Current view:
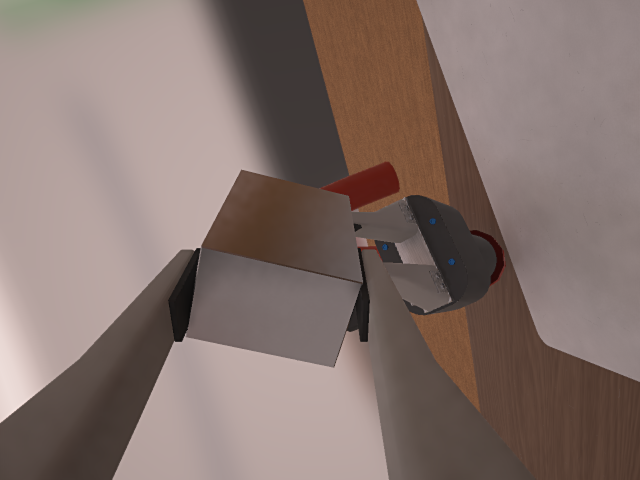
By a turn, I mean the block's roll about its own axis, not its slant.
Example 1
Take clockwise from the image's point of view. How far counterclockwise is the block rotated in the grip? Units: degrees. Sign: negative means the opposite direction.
-14
